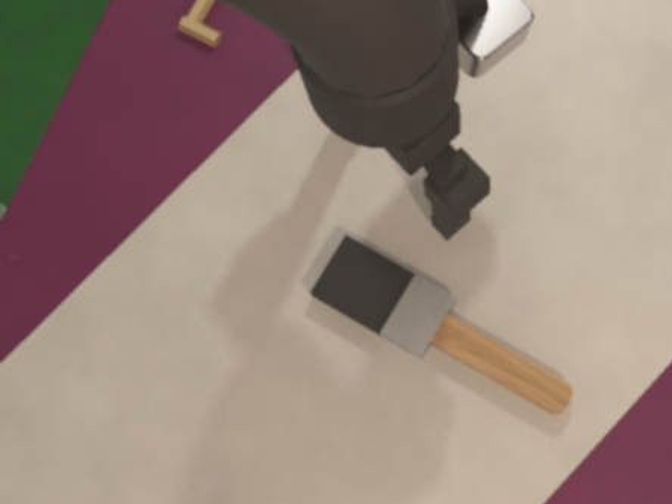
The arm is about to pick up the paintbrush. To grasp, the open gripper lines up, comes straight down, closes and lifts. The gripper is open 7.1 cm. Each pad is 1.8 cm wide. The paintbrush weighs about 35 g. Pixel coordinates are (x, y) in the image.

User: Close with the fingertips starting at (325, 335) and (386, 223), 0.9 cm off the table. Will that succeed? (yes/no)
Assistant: yes
